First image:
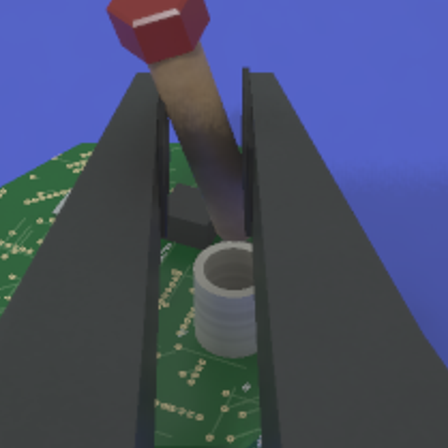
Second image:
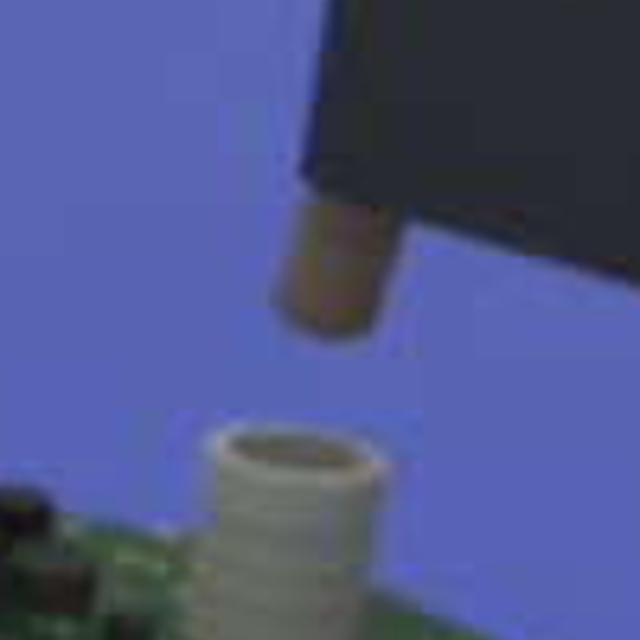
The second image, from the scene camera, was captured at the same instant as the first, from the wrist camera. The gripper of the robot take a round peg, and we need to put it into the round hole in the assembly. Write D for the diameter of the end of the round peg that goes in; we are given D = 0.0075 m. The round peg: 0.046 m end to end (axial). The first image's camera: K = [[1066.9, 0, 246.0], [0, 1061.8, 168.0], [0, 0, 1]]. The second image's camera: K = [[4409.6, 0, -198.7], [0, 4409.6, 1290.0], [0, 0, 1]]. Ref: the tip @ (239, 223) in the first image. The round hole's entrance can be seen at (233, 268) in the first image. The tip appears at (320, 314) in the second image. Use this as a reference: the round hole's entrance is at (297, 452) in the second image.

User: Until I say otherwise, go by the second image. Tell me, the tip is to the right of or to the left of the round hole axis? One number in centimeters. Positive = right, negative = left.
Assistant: 0.0
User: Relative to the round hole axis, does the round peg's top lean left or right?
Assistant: Right
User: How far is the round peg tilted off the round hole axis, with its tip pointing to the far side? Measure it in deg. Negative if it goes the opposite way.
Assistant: 15
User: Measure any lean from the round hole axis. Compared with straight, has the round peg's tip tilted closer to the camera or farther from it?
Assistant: Farther from the camera.
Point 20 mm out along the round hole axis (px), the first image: (235, 170)
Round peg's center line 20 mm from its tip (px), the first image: (205, 135)
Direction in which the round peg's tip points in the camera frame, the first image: [0.23, 0.66, 0.72]
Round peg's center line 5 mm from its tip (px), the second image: (341, 251)
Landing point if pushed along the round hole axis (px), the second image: (298, 449)
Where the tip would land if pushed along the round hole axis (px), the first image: (238, 268)
